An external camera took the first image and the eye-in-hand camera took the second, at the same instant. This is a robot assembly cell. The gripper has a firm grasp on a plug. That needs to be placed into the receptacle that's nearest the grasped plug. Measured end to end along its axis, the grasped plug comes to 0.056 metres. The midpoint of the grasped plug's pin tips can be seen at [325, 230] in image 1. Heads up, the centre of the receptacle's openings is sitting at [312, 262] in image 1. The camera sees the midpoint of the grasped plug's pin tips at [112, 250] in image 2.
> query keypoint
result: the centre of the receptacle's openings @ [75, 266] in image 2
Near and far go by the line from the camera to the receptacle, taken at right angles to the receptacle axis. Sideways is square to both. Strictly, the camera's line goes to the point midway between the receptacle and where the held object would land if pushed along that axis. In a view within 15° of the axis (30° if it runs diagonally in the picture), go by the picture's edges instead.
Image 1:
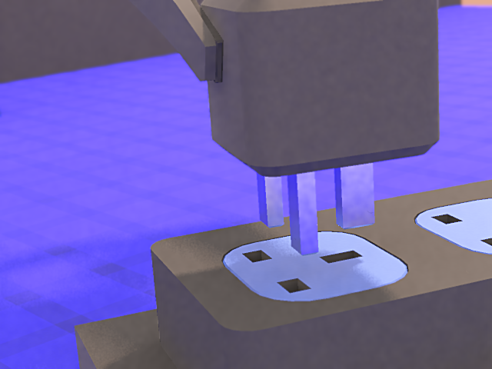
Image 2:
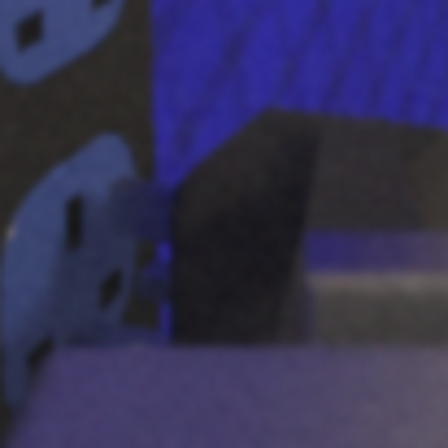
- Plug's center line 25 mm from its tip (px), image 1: [320, 124]
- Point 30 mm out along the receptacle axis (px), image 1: [305, 136]
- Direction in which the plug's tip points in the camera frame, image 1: [0.07, 0.96, 0.27]
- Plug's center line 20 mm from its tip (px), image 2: [222, 269]
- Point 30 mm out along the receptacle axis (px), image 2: [239, 295]
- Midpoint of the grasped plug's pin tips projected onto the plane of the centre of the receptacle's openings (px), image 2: [74, 243]
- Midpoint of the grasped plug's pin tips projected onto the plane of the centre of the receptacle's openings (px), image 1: [327, 259]
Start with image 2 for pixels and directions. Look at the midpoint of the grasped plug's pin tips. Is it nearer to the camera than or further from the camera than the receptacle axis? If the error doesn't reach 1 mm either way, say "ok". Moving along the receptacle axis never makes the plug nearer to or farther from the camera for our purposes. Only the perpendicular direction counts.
Nearer
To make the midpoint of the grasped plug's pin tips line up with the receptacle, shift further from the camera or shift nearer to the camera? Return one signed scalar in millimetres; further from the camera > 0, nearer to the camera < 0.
2.0
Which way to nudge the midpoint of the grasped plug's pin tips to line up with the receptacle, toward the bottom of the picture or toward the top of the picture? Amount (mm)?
3.4 mm down
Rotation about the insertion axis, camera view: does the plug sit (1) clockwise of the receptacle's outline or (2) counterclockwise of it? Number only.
1
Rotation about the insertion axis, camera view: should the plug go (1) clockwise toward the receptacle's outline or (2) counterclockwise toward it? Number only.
2
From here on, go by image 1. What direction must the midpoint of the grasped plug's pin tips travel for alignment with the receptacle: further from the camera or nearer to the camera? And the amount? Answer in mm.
1.6 mm nearer
